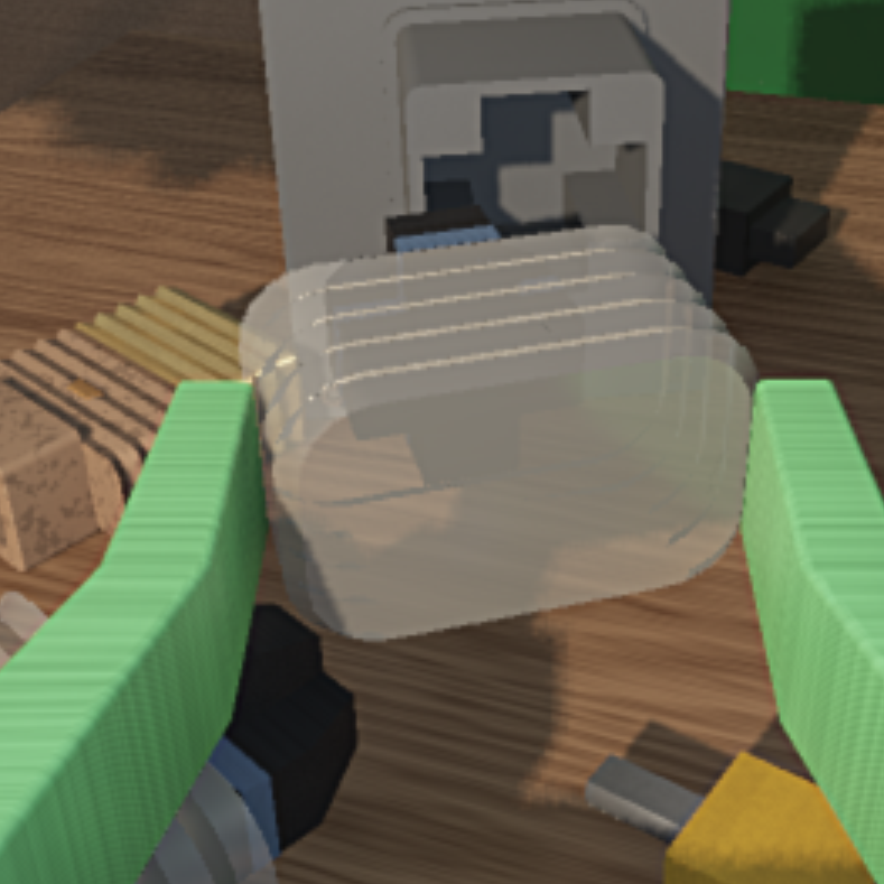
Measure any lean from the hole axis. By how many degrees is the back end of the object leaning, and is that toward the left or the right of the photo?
9.6°, toward the right.
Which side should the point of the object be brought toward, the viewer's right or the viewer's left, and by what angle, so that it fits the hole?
The viewer's right, 9.6°
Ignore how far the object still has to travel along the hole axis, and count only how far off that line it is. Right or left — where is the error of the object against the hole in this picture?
Left
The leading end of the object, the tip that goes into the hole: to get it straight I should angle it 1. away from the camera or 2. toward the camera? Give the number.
1
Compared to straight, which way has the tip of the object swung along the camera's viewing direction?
Toward the camera
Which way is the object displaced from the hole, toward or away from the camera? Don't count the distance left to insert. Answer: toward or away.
away
